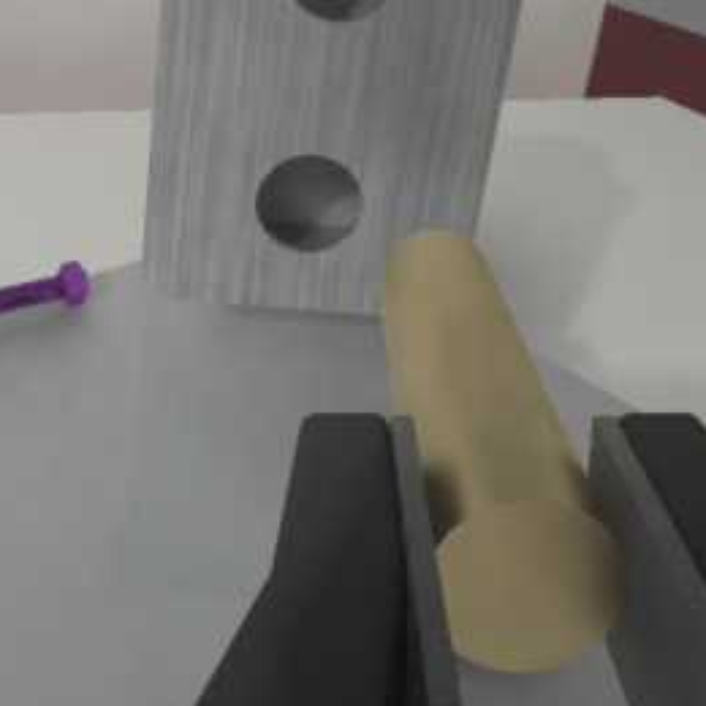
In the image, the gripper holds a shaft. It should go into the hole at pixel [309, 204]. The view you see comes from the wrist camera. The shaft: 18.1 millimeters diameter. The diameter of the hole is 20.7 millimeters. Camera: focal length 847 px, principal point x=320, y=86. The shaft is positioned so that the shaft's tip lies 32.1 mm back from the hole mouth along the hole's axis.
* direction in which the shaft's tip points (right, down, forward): [0.00, -0.22, 0.98]
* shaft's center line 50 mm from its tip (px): x=500, y=504
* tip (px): x=434, y=283
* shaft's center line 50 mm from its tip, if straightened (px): x=528, y=538
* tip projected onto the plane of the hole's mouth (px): x=402, y=197
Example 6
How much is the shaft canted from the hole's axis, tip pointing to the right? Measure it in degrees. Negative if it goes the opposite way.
2
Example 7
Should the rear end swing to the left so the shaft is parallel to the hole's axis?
no
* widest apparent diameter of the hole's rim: 107 px
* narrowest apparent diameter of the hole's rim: 97 px
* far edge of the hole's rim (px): x=321, y=250
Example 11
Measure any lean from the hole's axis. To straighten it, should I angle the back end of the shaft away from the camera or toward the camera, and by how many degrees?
Away from the camera, 6 degrees
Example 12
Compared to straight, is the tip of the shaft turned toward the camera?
No
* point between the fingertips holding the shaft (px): x=497, y=494
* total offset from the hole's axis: 18.1 mm
